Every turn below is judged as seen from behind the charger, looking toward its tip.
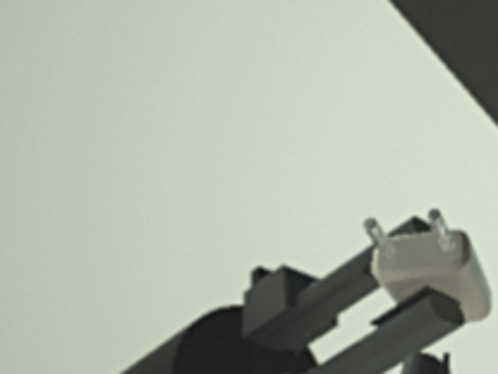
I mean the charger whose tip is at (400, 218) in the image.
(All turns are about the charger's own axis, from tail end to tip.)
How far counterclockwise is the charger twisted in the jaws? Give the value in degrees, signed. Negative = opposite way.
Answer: 14
